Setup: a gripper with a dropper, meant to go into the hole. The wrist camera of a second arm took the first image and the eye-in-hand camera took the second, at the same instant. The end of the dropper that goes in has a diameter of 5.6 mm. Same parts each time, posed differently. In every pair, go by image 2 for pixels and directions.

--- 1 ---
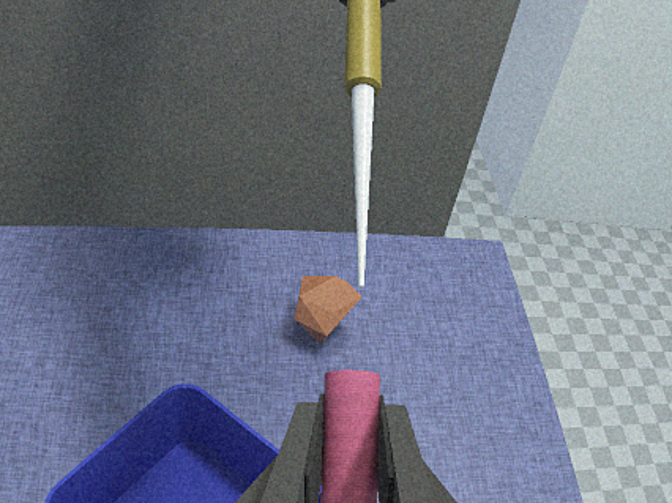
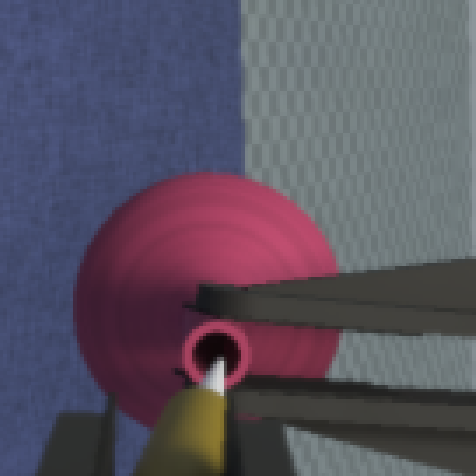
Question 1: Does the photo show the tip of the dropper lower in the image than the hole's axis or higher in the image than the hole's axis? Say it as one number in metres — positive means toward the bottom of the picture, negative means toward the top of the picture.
-0.001
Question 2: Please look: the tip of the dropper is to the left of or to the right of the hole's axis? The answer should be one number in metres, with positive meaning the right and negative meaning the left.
0.000
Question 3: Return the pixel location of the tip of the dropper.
(220, 362)
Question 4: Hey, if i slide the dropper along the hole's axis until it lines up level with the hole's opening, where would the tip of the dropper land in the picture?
(217, 347)

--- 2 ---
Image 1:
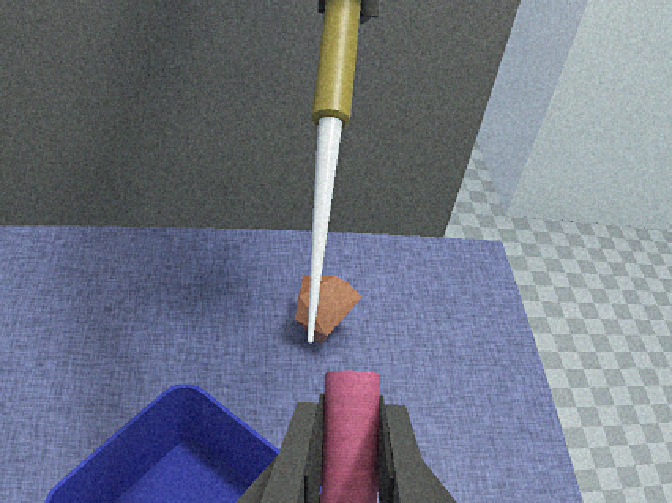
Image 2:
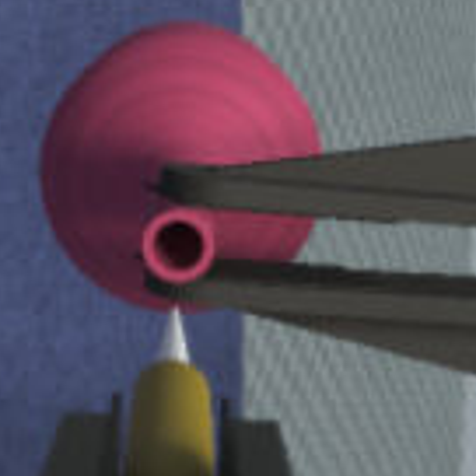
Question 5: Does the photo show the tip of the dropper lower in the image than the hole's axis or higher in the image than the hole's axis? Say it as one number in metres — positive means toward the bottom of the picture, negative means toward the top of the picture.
0.009
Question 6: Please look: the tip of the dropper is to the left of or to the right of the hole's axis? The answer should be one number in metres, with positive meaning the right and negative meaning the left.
-0.001
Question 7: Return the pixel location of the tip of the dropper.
(174, 310)
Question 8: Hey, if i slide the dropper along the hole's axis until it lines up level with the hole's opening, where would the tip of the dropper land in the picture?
(174, 301)

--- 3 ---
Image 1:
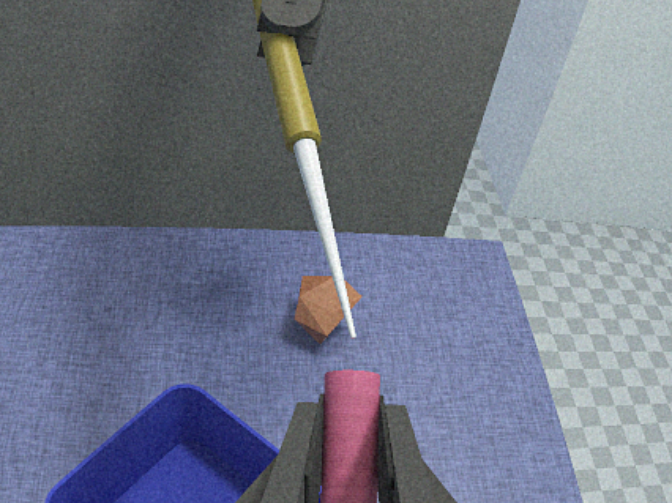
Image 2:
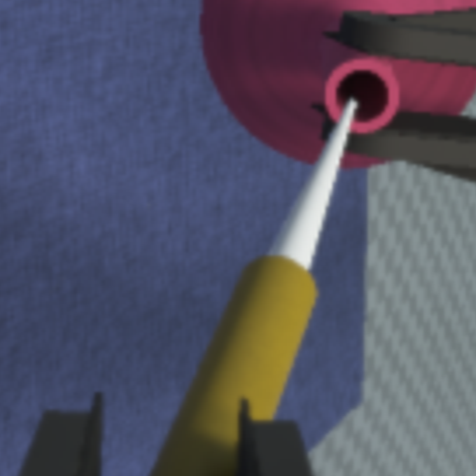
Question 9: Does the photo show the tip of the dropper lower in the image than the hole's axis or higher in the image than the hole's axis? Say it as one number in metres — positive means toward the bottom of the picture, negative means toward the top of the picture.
0.000
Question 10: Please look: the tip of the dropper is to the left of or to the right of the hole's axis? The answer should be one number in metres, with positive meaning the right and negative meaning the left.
-0.002
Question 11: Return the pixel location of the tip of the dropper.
(351, 103)
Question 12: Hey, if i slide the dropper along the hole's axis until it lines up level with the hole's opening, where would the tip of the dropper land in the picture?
(349, 93)

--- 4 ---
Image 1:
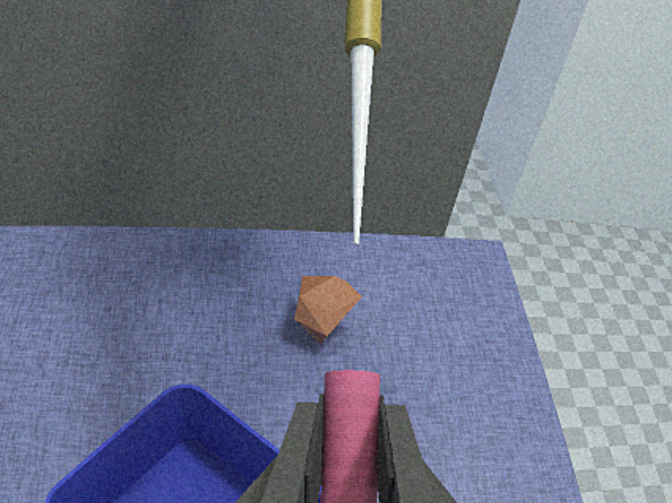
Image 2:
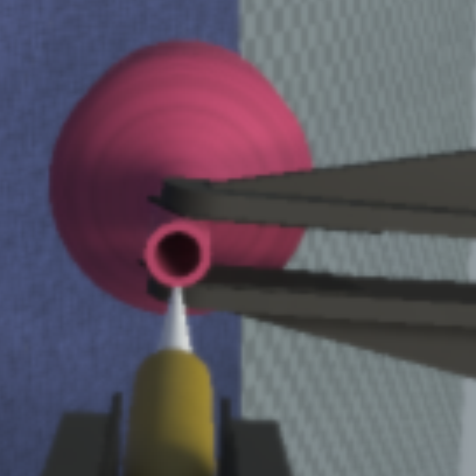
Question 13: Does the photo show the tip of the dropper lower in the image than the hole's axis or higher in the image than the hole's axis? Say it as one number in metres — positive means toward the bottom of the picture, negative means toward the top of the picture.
0.000
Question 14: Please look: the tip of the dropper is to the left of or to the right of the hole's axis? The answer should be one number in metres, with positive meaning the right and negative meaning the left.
0.000
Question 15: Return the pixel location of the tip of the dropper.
(176, 289)
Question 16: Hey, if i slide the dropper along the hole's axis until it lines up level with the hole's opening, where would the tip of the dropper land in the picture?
(178, 254)

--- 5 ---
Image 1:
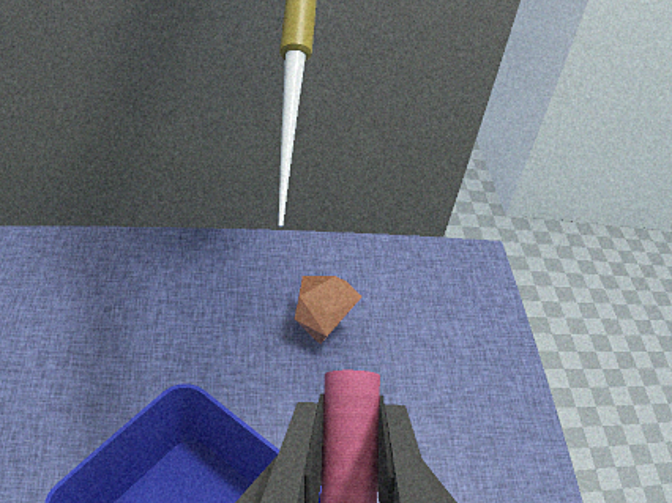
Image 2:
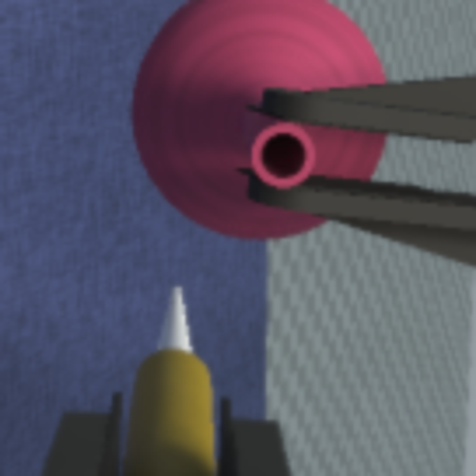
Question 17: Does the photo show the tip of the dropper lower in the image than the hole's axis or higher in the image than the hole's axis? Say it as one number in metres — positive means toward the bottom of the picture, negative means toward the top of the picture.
0.016
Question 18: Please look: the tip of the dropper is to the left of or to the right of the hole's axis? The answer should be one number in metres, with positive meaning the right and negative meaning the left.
-0.019
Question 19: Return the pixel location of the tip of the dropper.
(176, 289)
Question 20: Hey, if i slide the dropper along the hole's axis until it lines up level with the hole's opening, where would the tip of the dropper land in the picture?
(178, 243)

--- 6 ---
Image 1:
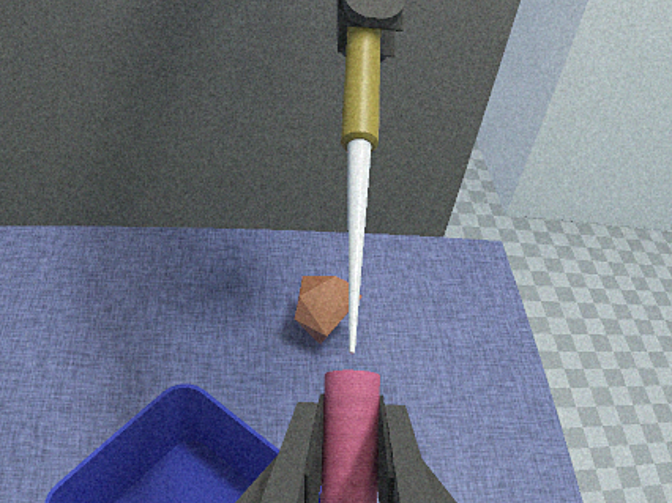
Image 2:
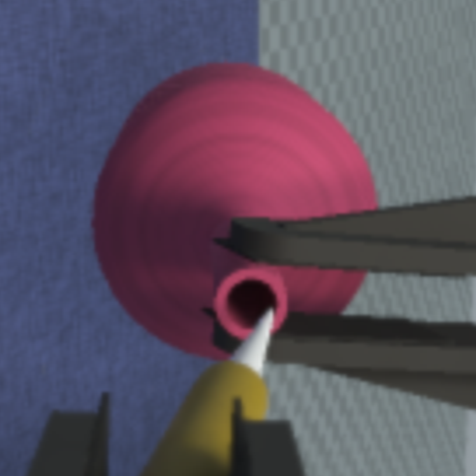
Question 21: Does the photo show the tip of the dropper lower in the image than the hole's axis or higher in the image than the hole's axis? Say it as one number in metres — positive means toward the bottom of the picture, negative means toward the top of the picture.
0.001
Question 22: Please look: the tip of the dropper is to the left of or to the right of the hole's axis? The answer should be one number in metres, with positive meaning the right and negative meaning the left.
0.003
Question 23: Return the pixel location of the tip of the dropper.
(270, 313)
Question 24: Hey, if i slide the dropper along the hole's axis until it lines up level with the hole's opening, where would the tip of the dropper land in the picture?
(268, 307)
